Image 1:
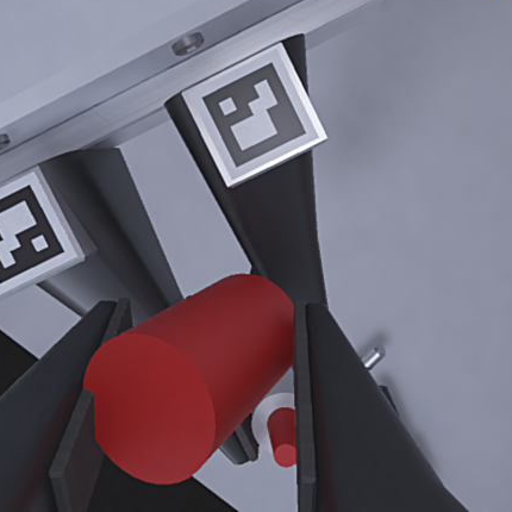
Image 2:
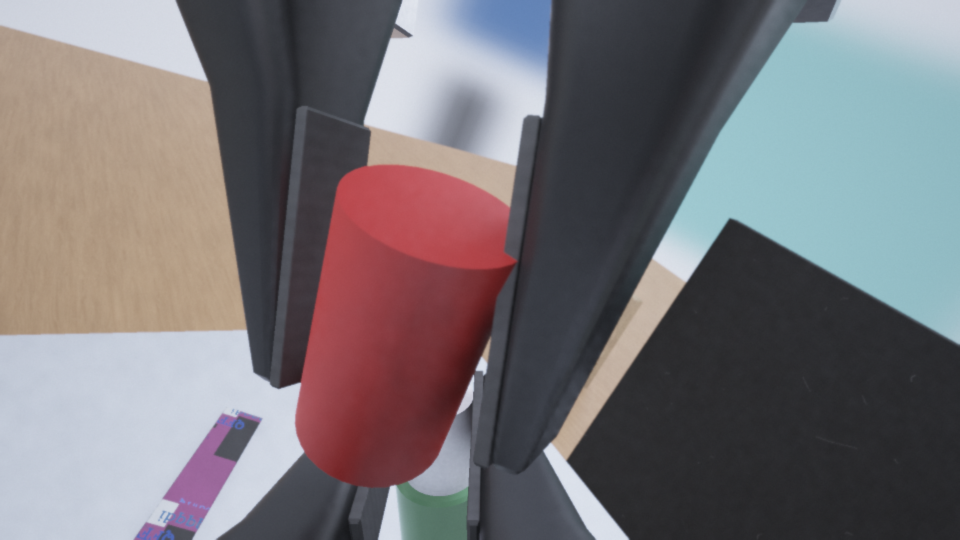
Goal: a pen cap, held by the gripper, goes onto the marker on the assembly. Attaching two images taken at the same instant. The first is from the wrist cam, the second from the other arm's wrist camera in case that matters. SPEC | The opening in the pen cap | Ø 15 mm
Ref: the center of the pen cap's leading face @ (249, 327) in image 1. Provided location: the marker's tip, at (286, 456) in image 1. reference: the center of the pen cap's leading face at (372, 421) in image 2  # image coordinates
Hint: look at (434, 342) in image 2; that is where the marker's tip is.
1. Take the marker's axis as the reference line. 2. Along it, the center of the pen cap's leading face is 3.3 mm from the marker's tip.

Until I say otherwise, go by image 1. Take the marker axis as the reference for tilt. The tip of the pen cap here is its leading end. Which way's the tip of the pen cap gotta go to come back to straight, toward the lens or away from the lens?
Away
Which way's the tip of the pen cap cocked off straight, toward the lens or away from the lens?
Toward
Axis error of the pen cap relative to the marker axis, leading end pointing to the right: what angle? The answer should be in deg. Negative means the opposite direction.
21.0
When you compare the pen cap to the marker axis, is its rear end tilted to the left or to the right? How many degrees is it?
left, 21.0°
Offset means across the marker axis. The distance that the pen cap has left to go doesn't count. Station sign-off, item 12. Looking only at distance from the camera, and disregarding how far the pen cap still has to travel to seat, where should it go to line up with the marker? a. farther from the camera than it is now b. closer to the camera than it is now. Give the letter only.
a
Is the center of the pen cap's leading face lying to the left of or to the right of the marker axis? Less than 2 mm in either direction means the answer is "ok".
left
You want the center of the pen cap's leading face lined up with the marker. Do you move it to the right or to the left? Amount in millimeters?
right, 7.0 mm
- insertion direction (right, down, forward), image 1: [0.04, -0.11, 0.99]
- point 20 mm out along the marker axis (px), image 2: (428, 230)
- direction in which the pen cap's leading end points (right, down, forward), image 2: [-0.31, 0.80, 0.52]
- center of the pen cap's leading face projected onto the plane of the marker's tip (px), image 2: (375, 442)
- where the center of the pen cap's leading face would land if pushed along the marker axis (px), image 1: (250, 321)
